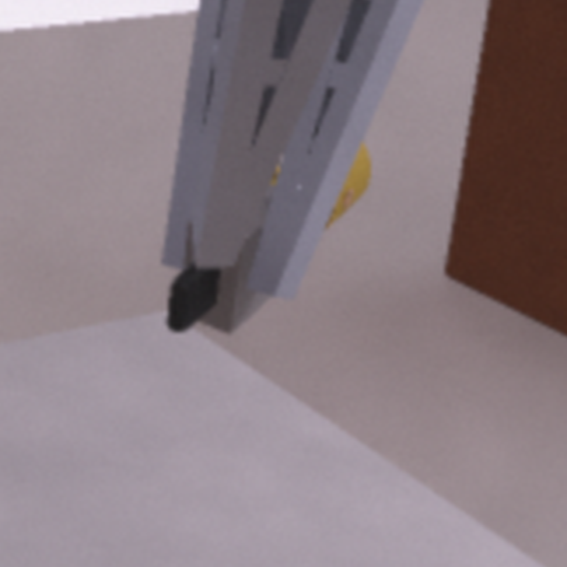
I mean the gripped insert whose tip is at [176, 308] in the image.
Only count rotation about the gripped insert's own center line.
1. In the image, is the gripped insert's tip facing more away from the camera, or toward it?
toward
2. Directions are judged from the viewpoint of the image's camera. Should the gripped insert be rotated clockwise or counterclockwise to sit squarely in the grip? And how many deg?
6 deg counterclockwise
